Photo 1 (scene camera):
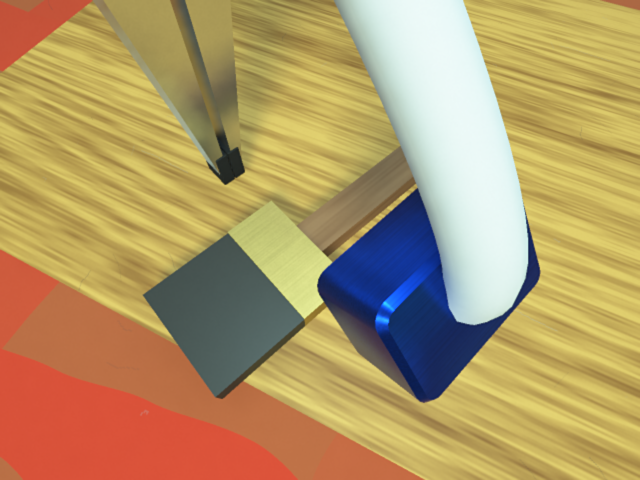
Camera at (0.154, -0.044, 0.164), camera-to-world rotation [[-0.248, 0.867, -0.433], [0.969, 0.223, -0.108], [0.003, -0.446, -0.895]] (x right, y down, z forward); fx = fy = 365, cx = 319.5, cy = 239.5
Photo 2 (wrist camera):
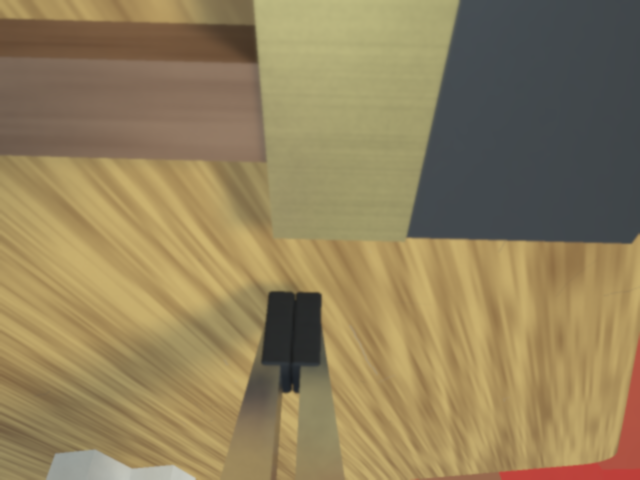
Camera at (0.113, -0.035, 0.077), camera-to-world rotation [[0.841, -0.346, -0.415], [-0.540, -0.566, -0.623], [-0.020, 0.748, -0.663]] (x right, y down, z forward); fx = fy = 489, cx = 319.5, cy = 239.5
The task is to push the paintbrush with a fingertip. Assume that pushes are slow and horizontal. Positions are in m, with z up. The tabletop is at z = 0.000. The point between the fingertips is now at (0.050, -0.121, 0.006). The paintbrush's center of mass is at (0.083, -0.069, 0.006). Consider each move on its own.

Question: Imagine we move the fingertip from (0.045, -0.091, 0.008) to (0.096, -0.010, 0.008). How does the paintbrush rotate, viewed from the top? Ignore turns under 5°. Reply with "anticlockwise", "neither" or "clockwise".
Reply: clockwise

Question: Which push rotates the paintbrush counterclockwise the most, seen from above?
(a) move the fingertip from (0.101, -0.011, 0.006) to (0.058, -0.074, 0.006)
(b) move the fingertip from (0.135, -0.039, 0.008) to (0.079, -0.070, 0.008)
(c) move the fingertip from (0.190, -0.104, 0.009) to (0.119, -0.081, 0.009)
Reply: (a)

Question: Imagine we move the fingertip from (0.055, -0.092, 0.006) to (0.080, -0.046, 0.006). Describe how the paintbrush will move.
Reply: It slides, and turns clockwise by about 25° (seen from above).

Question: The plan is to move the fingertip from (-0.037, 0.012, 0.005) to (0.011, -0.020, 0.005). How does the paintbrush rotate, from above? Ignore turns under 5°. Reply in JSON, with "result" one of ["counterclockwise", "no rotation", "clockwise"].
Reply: {"result": "no rotation"}

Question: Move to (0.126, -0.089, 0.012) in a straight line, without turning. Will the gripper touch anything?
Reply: Yes.

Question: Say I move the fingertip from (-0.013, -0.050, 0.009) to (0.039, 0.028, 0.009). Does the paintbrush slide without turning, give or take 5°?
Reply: No

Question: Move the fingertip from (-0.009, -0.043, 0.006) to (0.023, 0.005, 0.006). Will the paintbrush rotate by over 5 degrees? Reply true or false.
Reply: true

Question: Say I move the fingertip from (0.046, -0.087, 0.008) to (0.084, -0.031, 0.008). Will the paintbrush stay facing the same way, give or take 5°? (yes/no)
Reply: no

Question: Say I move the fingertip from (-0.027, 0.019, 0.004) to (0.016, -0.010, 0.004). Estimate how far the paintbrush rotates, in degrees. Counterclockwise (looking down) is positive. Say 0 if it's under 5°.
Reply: 0

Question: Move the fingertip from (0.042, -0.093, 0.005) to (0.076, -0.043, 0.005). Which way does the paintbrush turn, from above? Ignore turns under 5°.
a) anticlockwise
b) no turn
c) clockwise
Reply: c

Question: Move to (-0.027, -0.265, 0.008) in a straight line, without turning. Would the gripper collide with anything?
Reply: No.
